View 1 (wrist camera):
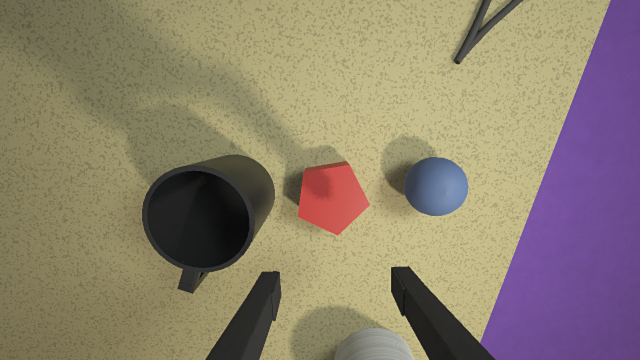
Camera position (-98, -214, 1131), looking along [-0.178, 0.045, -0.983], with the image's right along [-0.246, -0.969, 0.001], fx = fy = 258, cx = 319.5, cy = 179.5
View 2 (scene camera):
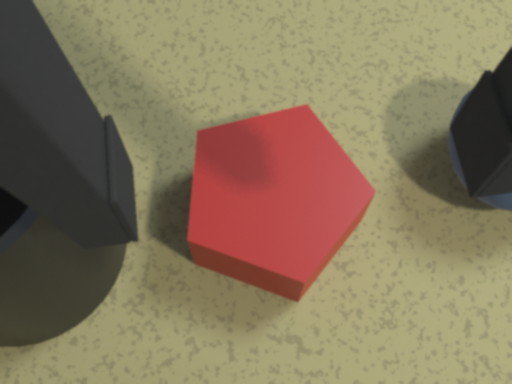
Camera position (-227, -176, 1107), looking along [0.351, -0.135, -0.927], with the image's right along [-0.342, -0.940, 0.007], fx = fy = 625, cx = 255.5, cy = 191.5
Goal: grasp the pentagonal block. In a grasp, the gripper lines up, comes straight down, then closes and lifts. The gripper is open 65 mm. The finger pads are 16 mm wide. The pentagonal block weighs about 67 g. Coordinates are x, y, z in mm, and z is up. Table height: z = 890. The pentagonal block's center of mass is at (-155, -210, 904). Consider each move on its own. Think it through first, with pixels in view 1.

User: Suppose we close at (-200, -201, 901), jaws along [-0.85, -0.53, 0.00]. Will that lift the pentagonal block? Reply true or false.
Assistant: Open fingertips: (307, 218) and (357, 262)
Their height above the table: 11 mm
Way in: a finger hits the pentagonal block at (312, 218).
Answer: false

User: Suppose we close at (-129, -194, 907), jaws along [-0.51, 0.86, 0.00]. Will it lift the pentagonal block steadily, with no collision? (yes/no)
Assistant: Open fingertips: (281, 198) and (333, 146)
Their height above the table: 17 mm
Way in: a finger hits the mug at (253, 218).
Answer: no

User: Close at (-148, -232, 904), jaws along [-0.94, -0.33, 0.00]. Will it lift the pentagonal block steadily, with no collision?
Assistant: Open fingertips: (333, 151) and (372, 210)
Their height above the table: 14 mm
Way in: clear.
The fingers overlap it by 14 mm from their tips.
Width at the pads: 46 mm
Once gripped, the pads press on it about 20° from head-on.
Weight: about 67 g
Center of mass: (331, 195), 23 mm horizontally from the middle of where it's gripped
The pads can hold that.
Answer: Yes.
